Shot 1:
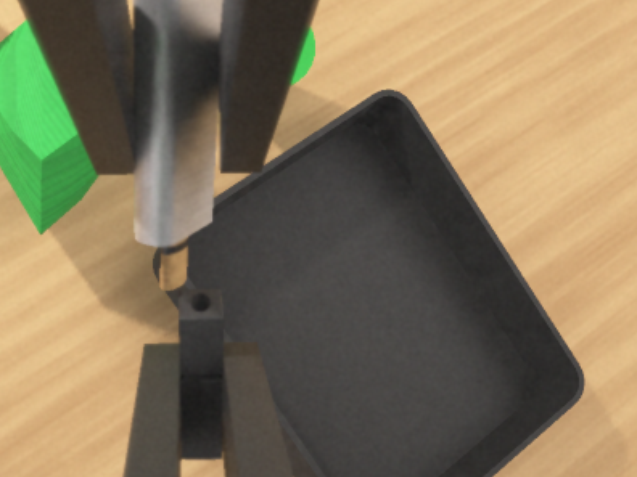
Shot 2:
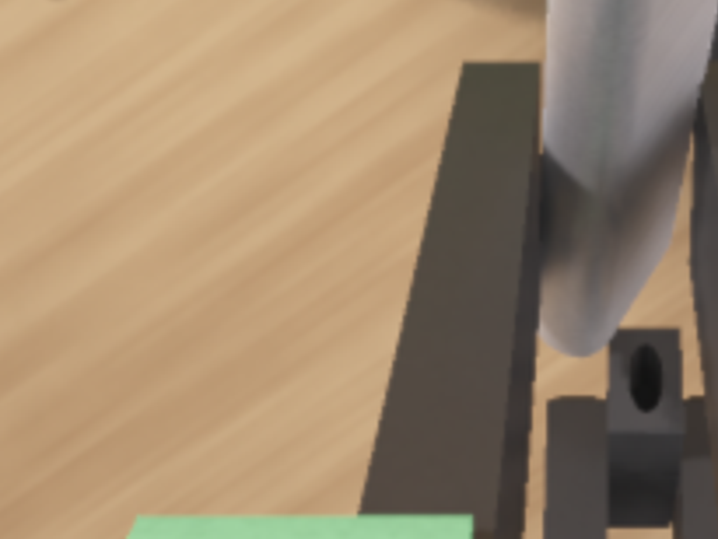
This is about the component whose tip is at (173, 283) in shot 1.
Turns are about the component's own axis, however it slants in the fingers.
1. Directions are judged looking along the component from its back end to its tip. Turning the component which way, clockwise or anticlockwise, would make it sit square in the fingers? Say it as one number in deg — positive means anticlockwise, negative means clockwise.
30.4
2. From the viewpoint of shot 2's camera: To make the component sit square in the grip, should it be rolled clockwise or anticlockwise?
anticlockwise
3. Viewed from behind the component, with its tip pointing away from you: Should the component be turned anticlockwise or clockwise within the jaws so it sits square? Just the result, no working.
anticlockwise
